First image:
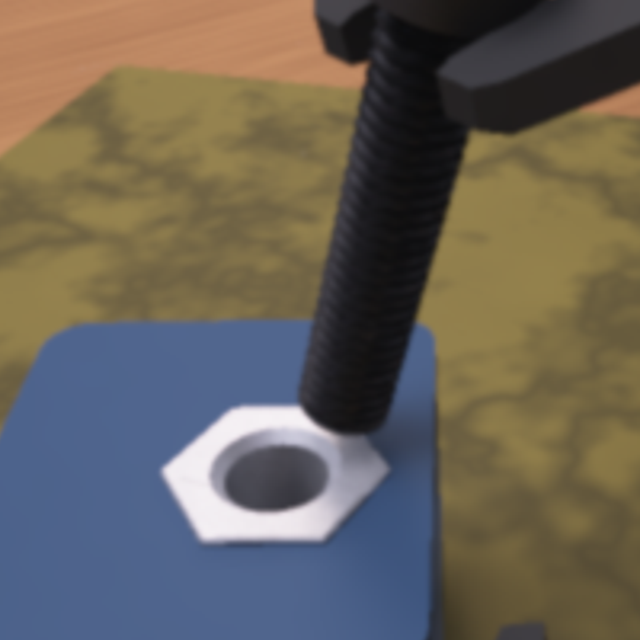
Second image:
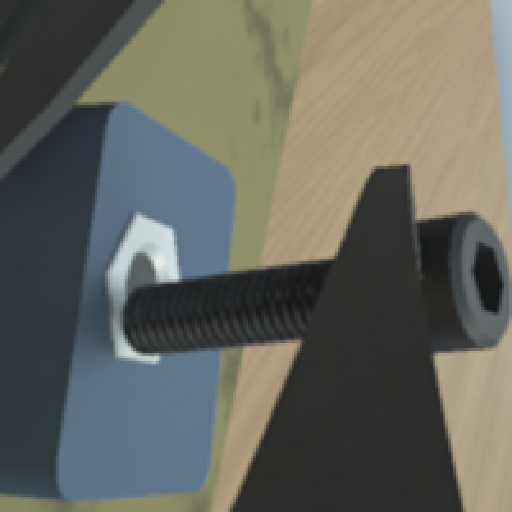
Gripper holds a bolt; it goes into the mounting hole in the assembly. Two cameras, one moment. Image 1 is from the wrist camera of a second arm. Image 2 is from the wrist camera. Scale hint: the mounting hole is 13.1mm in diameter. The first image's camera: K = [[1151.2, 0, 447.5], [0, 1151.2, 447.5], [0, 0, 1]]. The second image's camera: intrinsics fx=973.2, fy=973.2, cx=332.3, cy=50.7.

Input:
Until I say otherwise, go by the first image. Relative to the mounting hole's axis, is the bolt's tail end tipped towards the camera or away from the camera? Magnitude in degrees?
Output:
7° towards
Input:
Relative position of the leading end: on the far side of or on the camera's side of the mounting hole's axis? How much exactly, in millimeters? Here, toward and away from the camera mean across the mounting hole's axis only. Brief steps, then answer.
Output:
The first image: leading end at (343, 405), mounting hole at (275, 468)
The second image: leading end at (144, 320), mounting hole at (147, 288)
Let g be the gap along the axis, d the offset away from the first image's camera, and s the offset to the right in the first image
s ≈ 9.3 mm
In the first image it looks 6.4 mm out along the axis: 0.76 g + 0.65 d - 0.03 s = 6.4
In the second image it looks 5.3 mm across the axis (down is positive): 1.0 d + 0.04 s = 5.3
Solving: g = 4.6 mm, d = 4.9 mm
=> 4.9 mm to the far side
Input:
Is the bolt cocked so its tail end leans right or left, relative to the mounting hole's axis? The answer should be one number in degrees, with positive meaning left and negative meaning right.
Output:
-14
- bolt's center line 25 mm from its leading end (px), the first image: (383, 243)
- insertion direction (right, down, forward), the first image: [0.02, 0.77, 0.64]
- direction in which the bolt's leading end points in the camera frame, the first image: [-0.24, 0.69, 0.68]
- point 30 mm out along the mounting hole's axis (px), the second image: (304, 290)
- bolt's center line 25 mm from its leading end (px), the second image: (263, 305)
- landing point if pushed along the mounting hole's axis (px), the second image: (120, 320)
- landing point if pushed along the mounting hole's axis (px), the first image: (346, 433)
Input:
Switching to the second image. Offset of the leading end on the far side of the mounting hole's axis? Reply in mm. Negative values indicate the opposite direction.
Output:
-9.0
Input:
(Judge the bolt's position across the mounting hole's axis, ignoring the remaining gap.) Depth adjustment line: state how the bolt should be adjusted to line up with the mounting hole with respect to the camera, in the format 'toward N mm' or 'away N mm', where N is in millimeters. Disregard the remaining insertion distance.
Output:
away 9.0 mm
